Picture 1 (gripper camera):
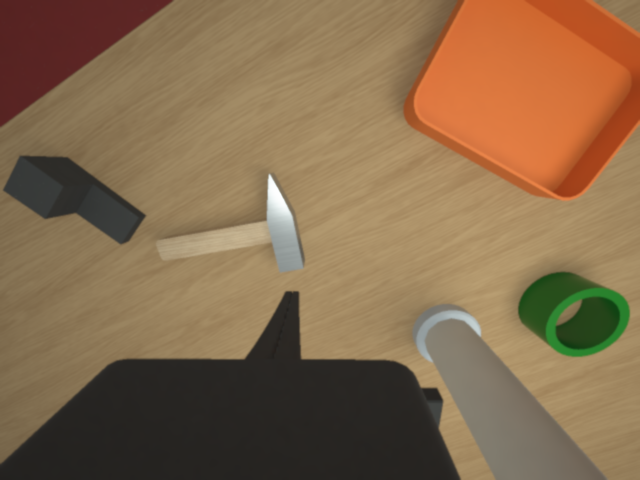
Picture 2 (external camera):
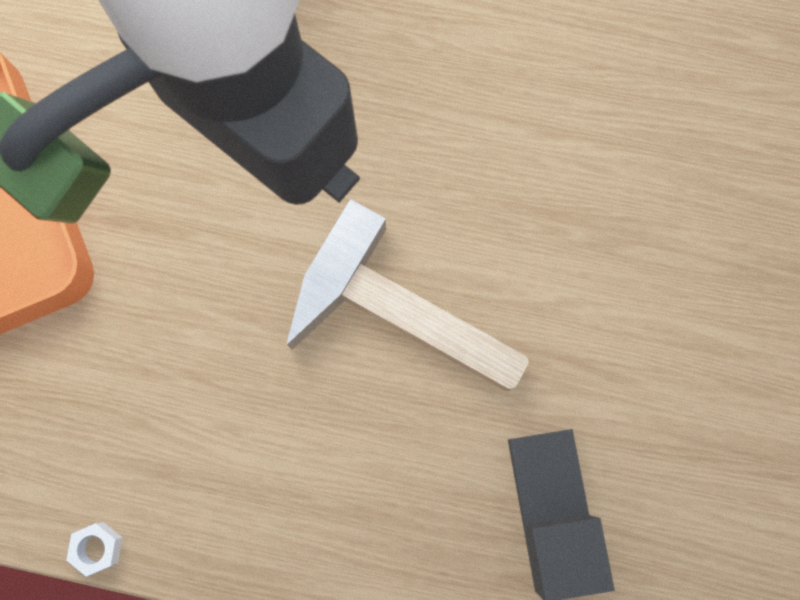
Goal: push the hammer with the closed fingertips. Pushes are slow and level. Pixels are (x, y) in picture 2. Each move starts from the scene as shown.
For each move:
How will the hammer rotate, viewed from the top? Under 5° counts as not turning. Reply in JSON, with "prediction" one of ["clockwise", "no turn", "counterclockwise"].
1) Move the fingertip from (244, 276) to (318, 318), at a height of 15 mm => {"prediction": "counterclockwise"}
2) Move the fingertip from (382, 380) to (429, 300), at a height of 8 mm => {"prediction": "counterclockwise"}
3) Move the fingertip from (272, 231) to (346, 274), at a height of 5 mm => {"prediction": "no turn"}
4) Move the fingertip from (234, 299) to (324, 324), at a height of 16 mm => {"prediction": "counterclockwise"}
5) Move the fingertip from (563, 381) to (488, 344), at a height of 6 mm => {"prediction": "no turn"}
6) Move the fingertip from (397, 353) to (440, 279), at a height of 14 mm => {"prediction": "counterclockwise"}
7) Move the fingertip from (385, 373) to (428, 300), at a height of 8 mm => {"prediction": "counterclockwise"}
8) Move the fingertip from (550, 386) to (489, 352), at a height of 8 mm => {"prediction": "no turn"}
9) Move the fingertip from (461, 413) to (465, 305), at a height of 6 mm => {"prediction": "counterclockwise"}
